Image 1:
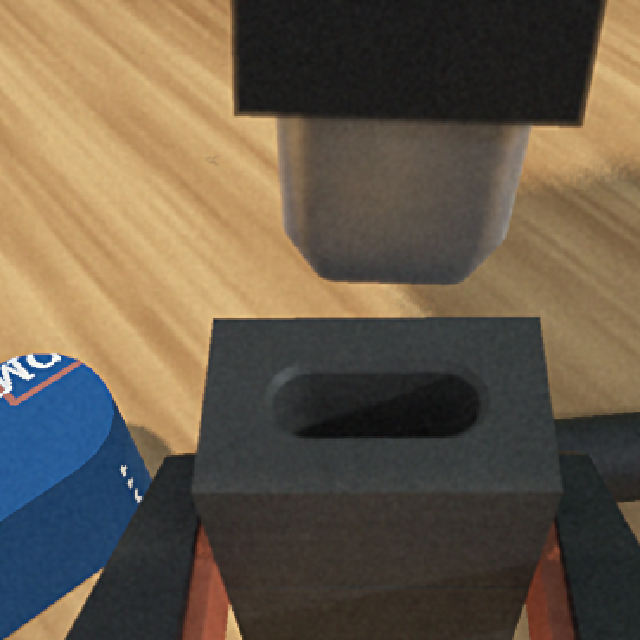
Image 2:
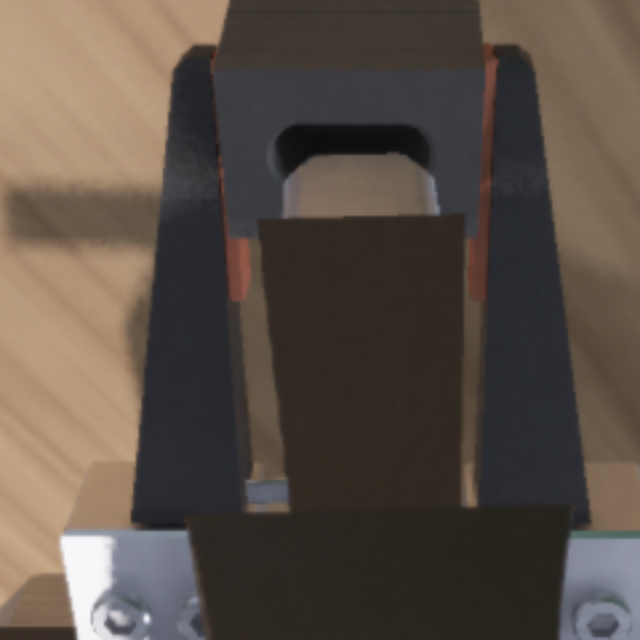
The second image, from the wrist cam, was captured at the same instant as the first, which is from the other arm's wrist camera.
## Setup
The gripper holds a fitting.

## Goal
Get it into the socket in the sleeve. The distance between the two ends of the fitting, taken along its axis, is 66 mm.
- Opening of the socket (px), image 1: (376, 399)
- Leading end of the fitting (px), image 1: (391, 263)
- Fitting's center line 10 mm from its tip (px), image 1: (408, 71)
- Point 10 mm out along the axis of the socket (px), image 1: (375, 255)
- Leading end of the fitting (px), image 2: (358, 173)
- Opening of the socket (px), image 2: (351, 158)
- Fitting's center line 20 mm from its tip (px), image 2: (367, 349)
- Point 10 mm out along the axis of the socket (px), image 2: (347, 224)
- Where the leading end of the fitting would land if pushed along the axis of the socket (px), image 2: (360, 125)
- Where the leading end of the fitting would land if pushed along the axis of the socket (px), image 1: (389, 366)

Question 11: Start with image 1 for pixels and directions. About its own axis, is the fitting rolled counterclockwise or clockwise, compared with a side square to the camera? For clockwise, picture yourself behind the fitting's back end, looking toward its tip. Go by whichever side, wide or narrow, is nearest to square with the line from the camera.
Counterclockwise

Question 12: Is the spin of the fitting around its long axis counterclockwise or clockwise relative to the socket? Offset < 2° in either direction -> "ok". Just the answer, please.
ok

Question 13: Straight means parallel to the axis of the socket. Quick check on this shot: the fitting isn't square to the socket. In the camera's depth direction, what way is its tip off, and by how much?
Away from the camera, 4°

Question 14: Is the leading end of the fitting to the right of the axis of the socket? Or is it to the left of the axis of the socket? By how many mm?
0.7 mm right

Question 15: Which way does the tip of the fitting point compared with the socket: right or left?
Left

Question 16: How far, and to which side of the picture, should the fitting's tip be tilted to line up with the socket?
3° to the right

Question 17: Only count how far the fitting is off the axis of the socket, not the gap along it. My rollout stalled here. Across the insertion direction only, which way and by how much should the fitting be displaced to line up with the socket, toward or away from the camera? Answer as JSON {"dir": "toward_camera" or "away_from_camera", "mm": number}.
{"dir": "toward_camera", "mm": 2.3}

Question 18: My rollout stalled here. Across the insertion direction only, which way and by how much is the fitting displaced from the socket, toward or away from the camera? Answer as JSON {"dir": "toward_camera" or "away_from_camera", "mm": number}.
{"dir": "away_from_camera", "mm": 2.3}

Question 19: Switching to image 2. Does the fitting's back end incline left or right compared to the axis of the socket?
Right
